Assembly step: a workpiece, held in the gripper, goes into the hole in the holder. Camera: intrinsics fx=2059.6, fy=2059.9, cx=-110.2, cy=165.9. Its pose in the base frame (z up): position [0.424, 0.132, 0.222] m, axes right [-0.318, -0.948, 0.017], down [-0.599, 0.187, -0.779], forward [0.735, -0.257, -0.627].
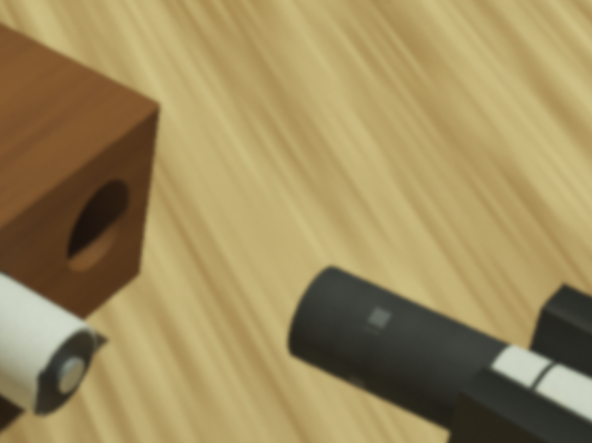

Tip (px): (311, 310)
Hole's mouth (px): (98, 225)
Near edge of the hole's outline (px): (78, 214)
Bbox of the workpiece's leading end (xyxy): [284, 264, 336, 356]
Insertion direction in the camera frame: [-0.75, -0.43, 0.51]
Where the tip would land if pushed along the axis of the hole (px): (118, 206)
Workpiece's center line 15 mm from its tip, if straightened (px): (404, 360)

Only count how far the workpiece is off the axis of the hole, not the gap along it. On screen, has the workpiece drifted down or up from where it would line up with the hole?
Up

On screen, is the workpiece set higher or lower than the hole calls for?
higher

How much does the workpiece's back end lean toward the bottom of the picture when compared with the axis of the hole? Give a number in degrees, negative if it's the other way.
-4

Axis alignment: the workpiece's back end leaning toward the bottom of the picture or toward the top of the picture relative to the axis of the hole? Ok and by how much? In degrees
4 deg up

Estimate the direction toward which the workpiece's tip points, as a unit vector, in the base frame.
[0.84, 0.53, -0.05]

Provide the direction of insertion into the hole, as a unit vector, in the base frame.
[0.87, 0.50, 0.00]

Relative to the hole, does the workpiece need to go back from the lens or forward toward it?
Forward toward the lens, 3.1 mm.

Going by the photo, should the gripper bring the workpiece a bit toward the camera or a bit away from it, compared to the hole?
A bit toward the camera, 3.1 mm.

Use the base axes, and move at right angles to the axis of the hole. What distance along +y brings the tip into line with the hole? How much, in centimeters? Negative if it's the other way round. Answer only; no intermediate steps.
+0.43
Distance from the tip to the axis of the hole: 0.50 cm
